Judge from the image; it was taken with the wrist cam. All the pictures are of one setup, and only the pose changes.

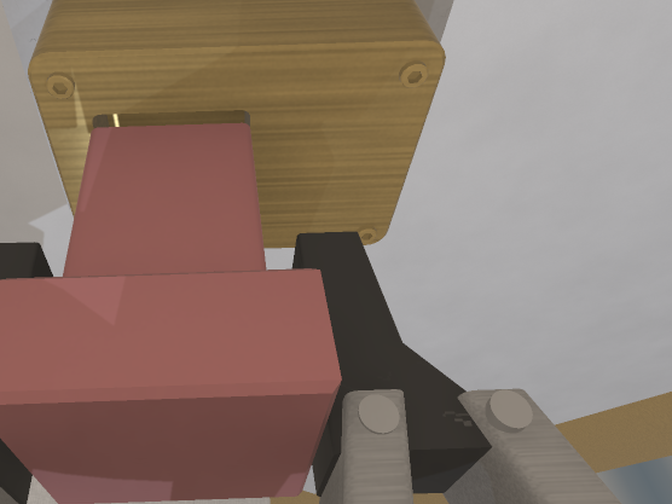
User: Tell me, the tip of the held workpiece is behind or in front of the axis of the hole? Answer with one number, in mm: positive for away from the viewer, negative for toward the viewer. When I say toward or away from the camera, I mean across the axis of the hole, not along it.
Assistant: 0.0
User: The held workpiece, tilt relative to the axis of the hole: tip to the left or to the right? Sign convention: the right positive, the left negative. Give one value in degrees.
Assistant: 0
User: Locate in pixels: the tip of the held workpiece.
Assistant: (176, 184)
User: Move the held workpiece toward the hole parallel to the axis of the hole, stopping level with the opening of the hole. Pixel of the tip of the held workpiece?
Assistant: (176, 172)
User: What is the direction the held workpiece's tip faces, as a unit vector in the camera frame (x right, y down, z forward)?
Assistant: [-0.03, -0.76, 0.65]

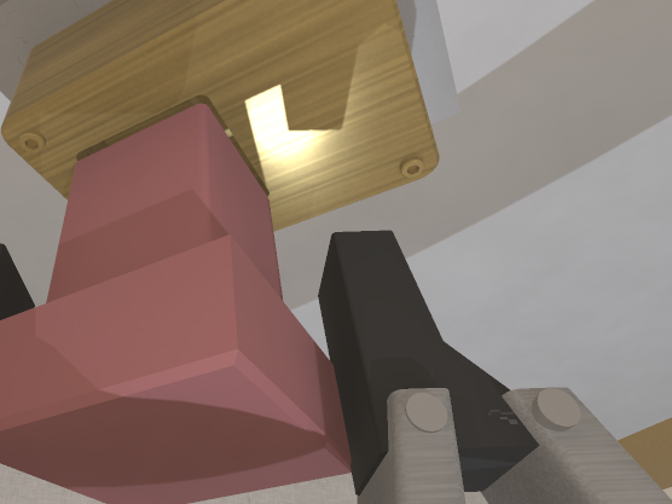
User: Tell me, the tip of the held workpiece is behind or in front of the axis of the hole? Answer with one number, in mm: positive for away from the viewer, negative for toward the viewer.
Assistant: 0.0
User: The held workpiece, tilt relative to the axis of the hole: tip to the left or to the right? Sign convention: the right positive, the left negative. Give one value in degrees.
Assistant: 0
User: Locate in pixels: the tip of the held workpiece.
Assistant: (176, 184)
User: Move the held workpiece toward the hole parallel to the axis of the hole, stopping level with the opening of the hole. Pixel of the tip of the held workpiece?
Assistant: (176, 176)
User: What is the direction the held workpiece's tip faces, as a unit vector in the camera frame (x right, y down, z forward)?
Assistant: [-0.03, -0.75, 0.66]

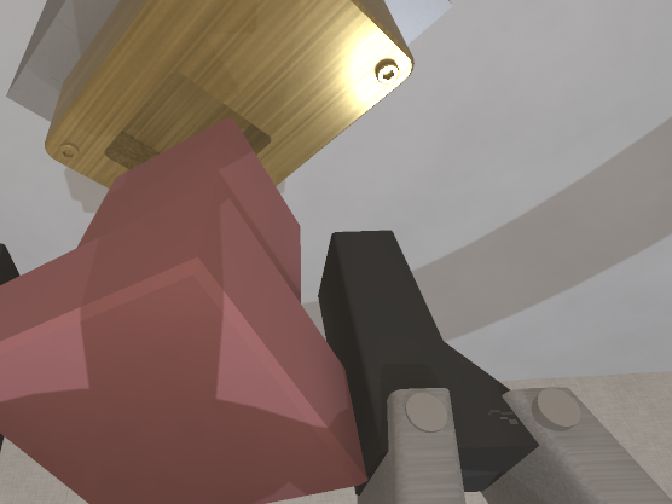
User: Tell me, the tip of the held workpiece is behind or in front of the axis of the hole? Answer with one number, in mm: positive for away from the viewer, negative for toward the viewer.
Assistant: -3.1
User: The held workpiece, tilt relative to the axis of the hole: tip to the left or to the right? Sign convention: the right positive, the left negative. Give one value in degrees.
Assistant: 9
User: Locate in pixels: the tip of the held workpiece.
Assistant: (207, 205)
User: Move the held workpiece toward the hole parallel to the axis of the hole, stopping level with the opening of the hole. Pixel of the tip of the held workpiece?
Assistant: (206, 136)
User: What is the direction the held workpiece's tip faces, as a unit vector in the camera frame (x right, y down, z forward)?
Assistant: [0.12, -0.58, 0.80]

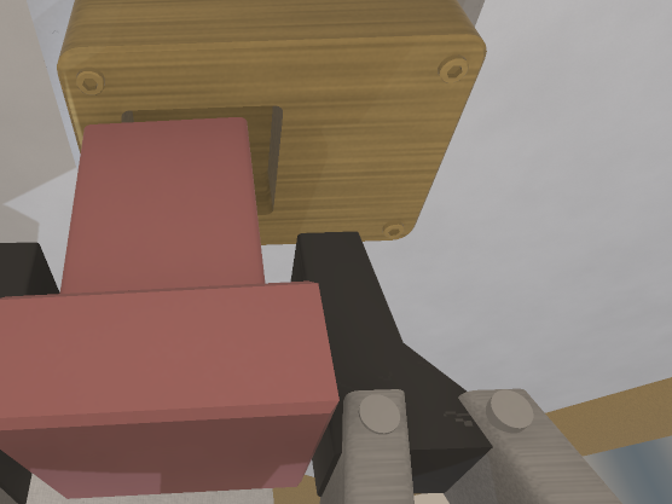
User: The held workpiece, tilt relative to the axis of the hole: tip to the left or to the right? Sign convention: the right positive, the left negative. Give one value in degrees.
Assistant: -1
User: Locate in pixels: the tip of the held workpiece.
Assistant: (172, 176)
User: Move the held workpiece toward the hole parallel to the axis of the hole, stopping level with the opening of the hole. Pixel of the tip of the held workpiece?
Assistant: (172, 168)
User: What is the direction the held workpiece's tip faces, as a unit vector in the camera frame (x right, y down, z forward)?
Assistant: [-0.04, -0.81, 0.59]

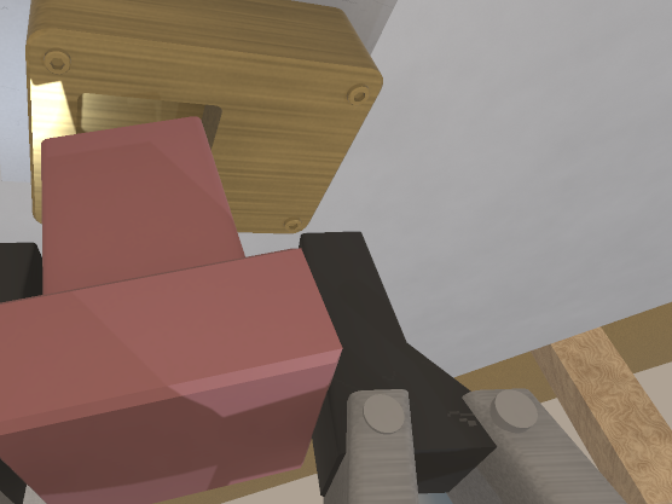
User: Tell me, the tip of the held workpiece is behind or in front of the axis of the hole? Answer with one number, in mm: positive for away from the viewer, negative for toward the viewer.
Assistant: -3.9
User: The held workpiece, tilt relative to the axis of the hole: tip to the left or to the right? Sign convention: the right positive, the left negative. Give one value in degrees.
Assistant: -3
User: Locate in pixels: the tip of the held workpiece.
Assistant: (132, 185)
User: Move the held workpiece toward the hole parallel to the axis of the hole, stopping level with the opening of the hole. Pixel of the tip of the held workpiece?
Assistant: (129, 141)
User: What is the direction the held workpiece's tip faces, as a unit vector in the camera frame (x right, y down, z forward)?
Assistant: [-0.22, -0.75, 0.63]

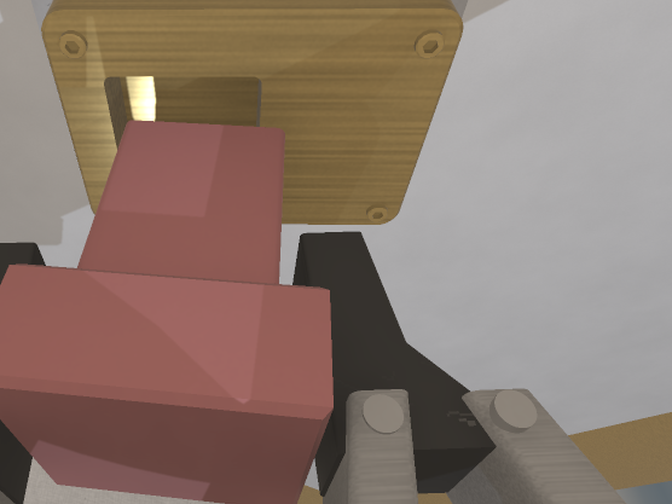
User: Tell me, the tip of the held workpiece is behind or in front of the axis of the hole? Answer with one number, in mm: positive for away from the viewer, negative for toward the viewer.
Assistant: 3.4
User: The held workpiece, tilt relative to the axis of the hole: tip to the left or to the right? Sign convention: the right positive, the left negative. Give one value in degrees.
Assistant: 5
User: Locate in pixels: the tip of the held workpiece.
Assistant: (206, 182)
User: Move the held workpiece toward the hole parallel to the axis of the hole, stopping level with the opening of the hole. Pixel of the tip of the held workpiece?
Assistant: (208, 154)
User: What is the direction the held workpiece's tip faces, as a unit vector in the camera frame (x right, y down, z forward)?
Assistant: [0.11, -0.77, 0.63]

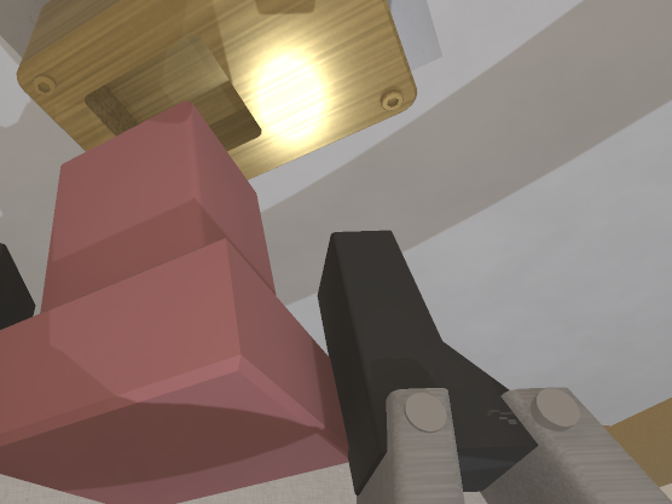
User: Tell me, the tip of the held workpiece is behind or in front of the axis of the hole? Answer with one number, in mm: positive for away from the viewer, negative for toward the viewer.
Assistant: 1.0
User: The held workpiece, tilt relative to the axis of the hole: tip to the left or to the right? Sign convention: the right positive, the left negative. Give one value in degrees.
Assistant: -3
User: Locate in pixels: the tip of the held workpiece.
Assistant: (163, 182)
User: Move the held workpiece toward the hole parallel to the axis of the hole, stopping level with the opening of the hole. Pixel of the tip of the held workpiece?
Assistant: (166, 120)
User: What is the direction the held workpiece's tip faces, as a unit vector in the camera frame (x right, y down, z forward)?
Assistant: [-0.09, -0.77, 0.63]

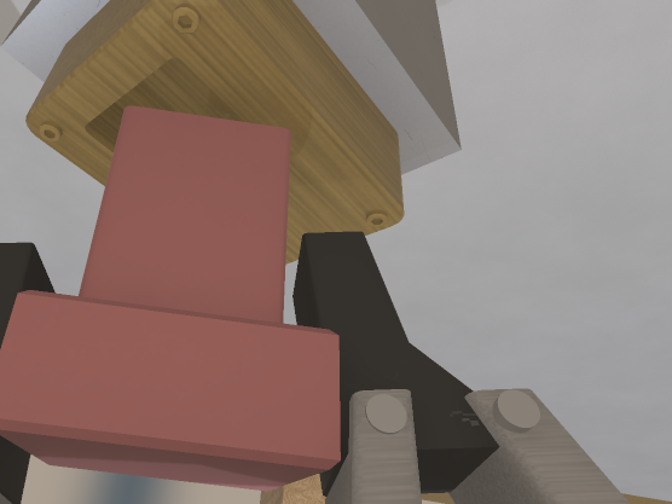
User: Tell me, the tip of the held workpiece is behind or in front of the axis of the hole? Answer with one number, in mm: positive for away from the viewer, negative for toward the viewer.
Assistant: -4.0
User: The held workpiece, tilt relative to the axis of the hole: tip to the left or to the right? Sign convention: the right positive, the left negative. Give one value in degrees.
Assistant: -4
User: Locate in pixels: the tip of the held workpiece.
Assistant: (202, 167)
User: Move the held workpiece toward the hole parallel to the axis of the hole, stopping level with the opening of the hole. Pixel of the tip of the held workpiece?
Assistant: (209, 134)
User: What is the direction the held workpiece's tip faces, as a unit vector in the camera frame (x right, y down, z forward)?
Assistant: [0.10, -0.87, 0.49]
